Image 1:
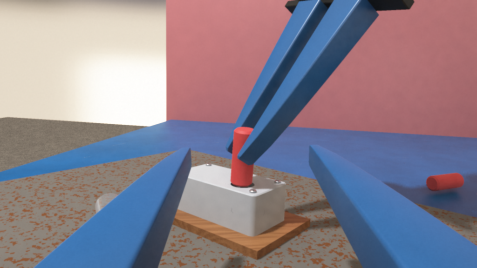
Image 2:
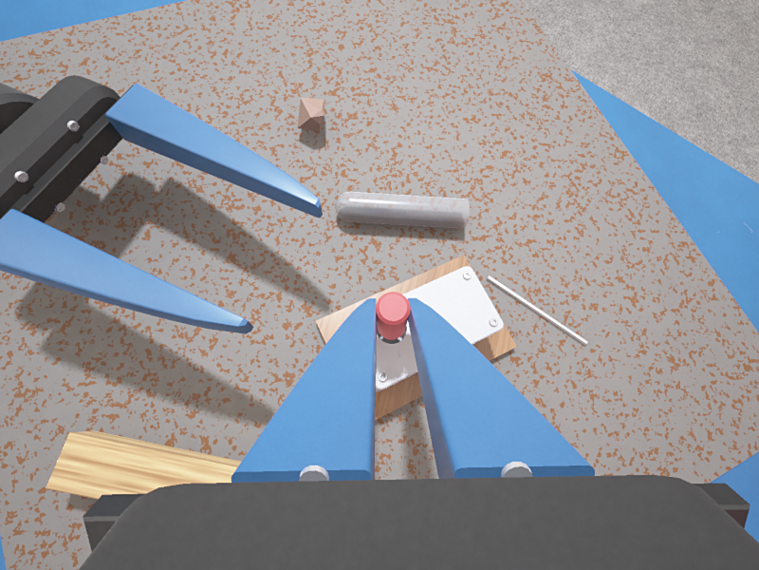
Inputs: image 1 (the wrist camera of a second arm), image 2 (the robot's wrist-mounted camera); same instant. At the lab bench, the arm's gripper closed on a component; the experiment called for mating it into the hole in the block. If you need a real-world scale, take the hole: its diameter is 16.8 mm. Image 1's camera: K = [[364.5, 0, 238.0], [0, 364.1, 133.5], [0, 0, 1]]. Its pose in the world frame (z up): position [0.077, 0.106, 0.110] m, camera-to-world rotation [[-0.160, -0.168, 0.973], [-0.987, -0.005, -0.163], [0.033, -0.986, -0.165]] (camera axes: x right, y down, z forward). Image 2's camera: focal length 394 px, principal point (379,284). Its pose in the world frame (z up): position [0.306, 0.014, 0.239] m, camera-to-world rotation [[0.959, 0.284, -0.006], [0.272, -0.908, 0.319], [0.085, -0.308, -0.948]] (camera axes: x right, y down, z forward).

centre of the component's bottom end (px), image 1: (241,183)
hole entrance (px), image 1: (242,184)
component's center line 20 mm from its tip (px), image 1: (243,156)
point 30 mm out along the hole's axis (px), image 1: (244,141)
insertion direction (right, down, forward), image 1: [-0.03, 0.99, 0.16]
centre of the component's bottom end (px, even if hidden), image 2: (391,325)
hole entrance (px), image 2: (391,328)
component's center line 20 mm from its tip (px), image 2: (392,317)
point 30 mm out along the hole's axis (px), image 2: (398,314)
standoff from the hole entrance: 0.7 mm
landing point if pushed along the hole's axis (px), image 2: (391,326)
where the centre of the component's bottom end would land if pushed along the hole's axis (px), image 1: (241,184)
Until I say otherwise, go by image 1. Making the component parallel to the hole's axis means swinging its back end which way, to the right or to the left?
left
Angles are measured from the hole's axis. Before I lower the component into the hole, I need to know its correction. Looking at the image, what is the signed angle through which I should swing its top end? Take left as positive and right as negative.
2°
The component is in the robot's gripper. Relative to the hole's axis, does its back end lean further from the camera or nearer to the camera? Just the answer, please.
nearer
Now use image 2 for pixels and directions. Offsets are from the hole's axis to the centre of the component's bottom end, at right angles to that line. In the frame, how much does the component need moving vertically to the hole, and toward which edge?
1.1 mm, toward the bottom edge
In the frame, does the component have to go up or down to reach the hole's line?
It has to go down in the frame.
